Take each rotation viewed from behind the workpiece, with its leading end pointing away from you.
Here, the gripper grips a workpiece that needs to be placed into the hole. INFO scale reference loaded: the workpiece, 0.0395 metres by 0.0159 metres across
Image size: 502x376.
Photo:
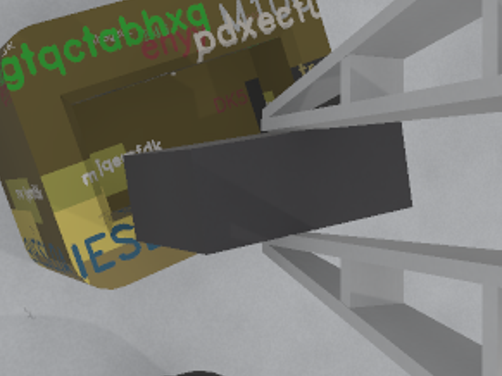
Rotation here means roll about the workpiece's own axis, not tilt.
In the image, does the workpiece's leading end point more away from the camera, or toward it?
away

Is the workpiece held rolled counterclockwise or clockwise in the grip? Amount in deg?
10 degrees counterclockwise
